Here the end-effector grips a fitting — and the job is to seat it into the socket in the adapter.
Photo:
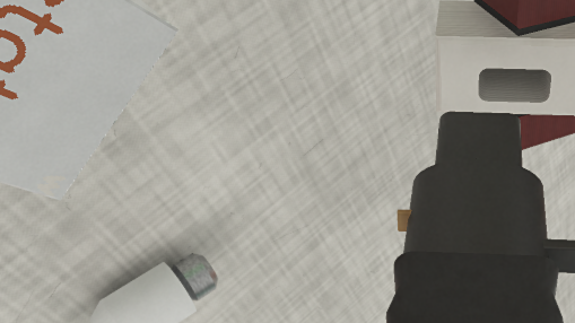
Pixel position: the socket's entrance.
[514, 85]

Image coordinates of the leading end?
[479, 128]

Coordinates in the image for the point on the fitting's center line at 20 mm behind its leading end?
[477, 193]

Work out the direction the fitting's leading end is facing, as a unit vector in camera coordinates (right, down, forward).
[0.04, -0.61, 0.79]

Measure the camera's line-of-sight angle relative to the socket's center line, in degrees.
31°

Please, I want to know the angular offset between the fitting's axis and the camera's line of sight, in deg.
35°

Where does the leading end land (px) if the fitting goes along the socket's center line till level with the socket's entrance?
[480, 62]

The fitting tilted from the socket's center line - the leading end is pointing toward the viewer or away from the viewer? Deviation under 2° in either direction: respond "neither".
neither

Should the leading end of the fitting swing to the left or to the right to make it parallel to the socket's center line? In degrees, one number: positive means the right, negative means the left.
-1

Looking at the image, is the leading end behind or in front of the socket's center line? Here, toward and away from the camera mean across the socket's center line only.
in front

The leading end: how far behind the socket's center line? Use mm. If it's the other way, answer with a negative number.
-6.5

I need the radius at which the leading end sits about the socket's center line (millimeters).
10.1 mm

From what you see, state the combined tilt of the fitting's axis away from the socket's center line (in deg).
1°
